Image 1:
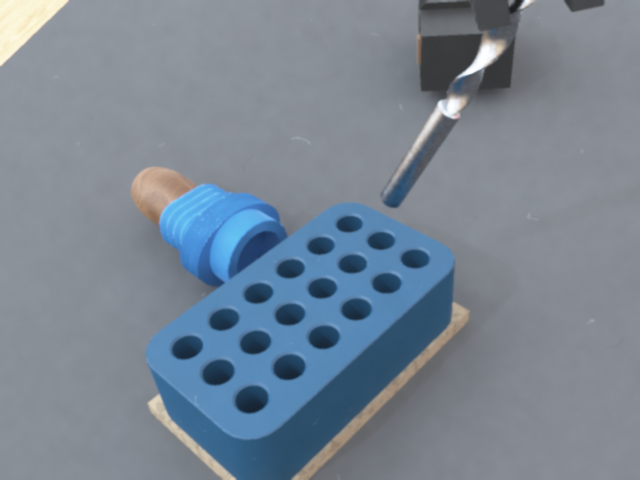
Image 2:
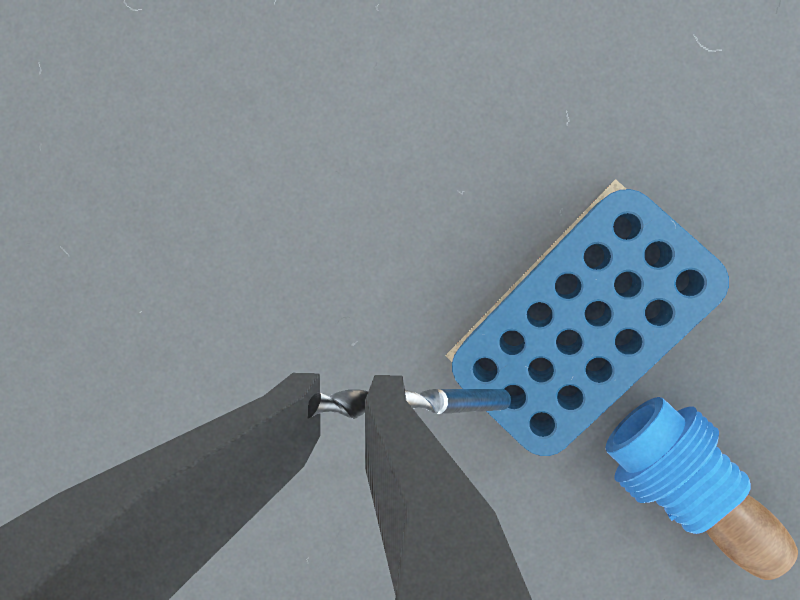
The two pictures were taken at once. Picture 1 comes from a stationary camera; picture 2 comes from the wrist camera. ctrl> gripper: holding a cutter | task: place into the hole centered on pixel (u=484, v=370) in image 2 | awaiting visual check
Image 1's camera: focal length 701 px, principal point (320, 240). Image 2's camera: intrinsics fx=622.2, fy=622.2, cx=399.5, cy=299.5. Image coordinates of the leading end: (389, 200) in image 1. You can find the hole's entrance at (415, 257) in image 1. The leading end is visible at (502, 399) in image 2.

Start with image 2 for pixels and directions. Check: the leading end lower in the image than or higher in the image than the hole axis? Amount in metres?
0.0061 m lower

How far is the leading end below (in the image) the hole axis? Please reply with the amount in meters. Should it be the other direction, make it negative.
0.0061

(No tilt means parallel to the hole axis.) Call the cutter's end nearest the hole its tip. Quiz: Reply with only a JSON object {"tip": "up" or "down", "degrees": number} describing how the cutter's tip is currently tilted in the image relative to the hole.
{"tip": "down", "degrees": 10.2}

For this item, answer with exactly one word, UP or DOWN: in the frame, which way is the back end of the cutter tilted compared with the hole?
UP

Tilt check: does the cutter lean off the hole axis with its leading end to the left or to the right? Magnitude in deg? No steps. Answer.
24.7° right

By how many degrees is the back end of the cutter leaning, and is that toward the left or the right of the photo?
24.7°, toward the left.

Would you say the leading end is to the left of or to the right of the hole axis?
Right

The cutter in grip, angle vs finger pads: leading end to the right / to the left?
Right

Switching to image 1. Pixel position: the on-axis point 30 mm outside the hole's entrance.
(415, 184)

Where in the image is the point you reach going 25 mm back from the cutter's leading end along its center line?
(424, 147)

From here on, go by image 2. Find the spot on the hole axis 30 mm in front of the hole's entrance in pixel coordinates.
(477, 387)

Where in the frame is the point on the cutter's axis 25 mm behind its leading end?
(465, 400)

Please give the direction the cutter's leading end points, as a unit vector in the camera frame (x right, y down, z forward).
[0.60, 0.11, 0.79]

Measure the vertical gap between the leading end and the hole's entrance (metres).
0.0195

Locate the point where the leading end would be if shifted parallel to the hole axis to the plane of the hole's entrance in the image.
(505, 387)

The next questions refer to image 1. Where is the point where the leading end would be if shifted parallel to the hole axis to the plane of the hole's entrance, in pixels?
(391, 246)

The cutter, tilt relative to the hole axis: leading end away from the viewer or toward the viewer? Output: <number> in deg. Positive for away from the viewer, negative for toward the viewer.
9.7

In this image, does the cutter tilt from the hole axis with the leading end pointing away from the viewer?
Yes
